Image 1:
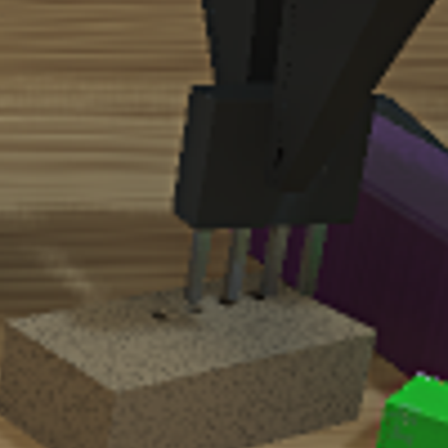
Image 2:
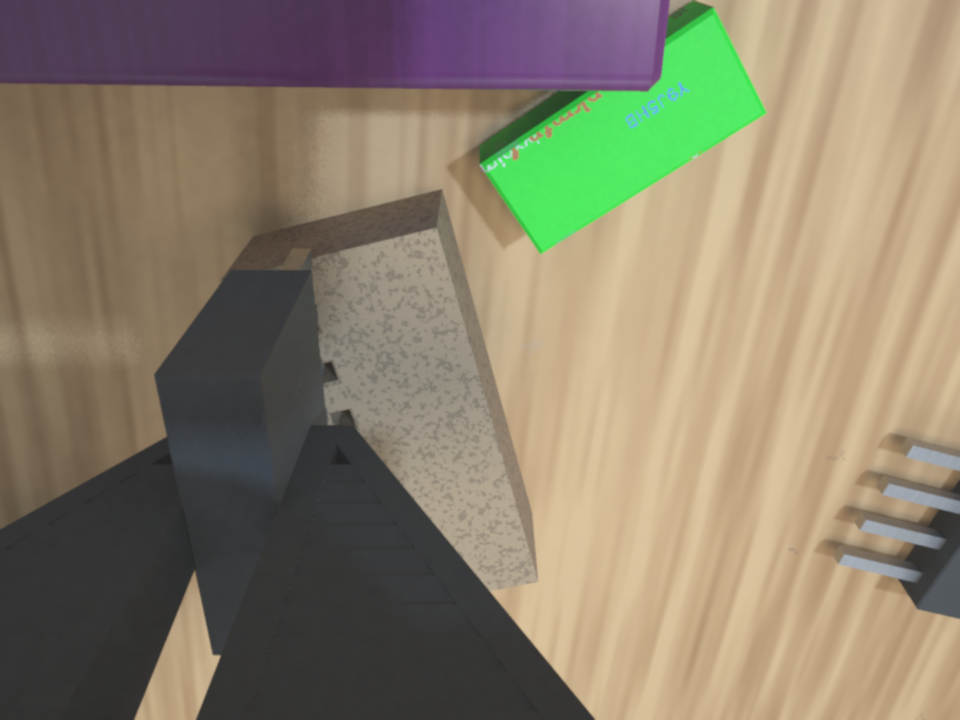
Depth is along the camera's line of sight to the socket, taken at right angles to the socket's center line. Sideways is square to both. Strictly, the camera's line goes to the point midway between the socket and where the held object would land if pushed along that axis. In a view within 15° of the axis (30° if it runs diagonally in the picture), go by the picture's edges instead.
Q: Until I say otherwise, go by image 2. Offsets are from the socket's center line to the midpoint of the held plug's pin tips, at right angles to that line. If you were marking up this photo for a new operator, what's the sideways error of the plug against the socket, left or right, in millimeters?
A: Left, 5.5 mm
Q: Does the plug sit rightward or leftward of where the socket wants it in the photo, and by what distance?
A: Leftward, 5.5 mm
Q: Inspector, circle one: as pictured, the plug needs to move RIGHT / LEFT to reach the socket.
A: Right
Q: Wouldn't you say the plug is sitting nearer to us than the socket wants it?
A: Yes
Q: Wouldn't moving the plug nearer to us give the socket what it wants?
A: No
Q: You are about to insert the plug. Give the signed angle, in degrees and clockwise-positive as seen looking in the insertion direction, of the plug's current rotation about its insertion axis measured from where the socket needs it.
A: +14°
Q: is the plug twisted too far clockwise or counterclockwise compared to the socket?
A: clockwise
